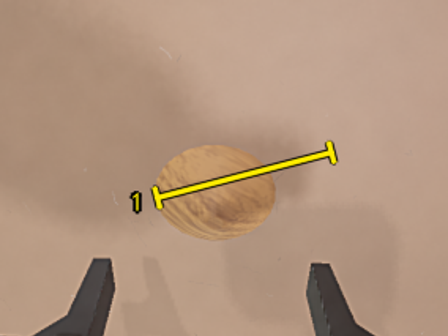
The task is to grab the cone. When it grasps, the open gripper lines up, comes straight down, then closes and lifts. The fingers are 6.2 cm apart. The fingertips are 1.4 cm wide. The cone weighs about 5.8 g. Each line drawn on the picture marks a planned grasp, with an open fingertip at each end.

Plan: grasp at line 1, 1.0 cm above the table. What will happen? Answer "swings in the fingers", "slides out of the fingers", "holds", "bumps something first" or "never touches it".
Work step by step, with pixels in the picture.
Open fingertips: (157, 197) and (331, 152)
Way in: clear.
The fingers overlap it by 0.3 cm from their tips.
They meet a corner or a slope.
That's too steep for friction to hold.
Answer: slides out of the fingers
